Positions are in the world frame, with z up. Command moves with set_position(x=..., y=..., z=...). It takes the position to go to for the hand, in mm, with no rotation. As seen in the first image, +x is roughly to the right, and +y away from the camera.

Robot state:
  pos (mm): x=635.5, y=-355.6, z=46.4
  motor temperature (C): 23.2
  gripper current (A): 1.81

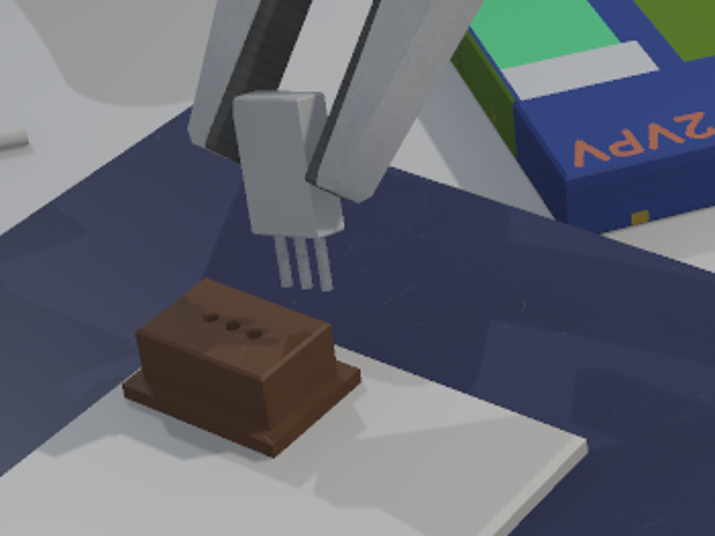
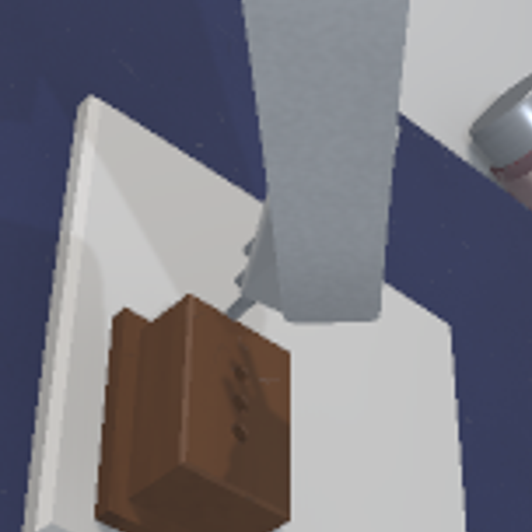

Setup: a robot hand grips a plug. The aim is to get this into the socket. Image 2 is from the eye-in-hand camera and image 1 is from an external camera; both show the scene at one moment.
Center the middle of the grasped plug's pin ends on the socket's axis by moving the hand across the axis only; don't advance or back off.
set_position(x=625.6, y=-354.7, z=46.4)
